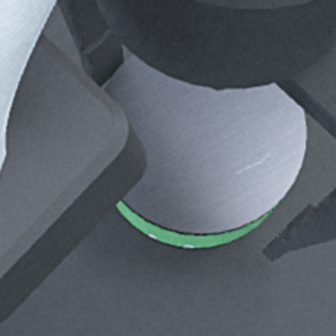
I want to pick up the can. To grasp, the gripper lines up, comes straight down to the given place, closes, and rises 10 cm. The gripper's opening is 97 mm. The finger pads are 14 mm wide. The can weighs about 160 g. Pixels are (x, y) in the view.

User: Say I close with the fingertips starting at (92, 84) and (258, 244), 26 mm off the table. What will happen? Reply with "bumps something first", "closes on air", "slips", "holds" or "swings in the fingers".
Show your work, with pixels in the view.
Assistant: Way in: clear.
The fingers overlap it by 9 mm from their tips.
Width at the pads: 82 mm
Once gripped, the pads press on it about 10° from head-on.
Weight: about 160 g
Center of mass: (197, 145), 15 mm horizontally from the middle of where it's gripped
The pads can hold that.
Answer: holds
